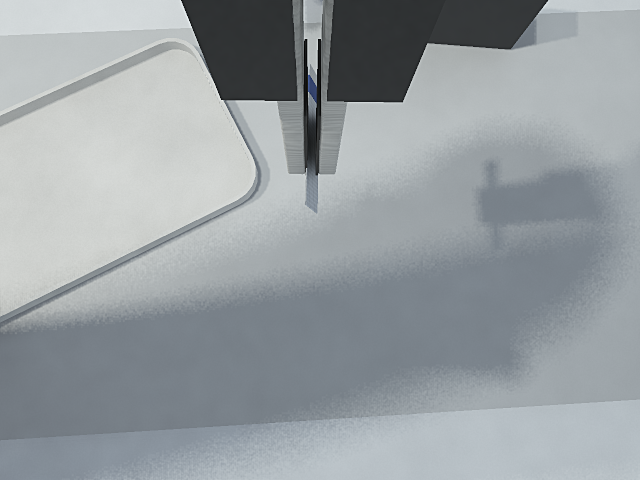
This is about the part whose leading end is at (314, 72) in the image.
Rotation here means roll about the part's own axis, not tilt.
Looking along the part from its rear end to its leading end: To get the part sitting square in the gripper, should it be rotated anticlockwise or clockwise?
Clockwise
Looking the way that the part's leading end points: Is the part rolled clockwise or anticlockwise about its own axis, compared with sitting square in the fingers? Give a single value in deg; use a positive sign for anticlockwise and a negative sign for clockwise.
18
